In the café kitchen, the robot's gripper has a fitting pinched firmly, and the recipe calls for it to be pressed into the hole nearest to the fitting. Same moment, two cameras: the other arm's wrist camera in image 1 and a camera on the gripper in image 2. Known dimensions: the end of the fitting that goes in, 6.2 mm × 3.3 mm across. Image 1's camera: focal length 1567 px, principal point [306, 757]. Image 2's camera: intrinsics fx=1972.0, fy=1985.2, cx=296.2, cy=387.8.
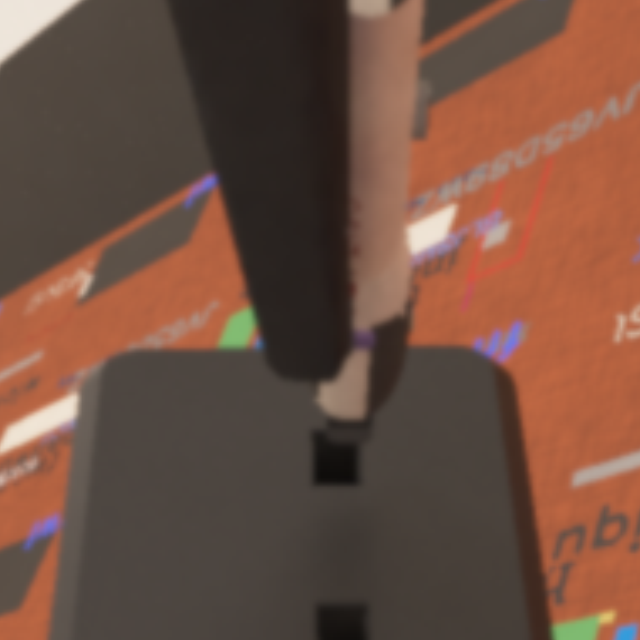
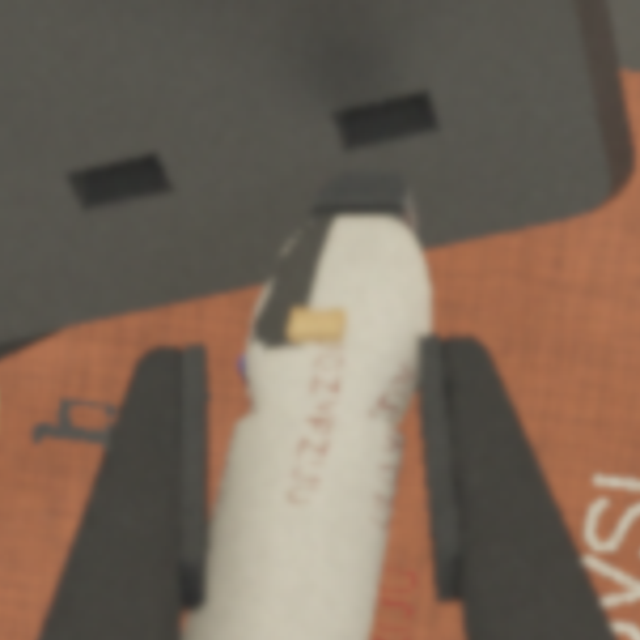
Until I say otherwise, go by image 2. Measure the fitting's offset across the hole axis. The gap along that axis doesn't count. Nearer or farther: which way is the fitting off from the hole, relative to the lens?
Farther

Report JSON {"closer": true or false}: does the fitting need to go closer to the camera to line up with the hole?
{"closer": true}

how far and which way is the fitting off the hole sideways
1.4 mm left

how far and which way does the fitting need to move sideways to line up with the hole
1.4 mm right

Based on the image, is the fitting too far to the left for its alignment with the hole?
Yes

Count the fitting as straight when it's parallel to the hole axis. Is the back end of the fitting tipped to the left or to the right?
left

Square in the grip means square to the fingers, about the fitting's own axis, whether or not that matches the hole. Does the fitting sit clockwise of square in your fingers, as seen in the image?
No

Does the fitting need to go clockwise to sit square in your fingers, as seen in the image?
Yes

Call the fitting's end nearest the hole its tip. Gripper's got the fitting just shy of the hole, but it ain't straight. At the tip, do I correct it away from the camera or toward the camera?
Away

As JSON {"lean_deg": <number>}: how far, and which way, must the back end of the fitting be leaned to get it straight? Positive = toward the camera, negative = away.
{"lean_deg": 3}
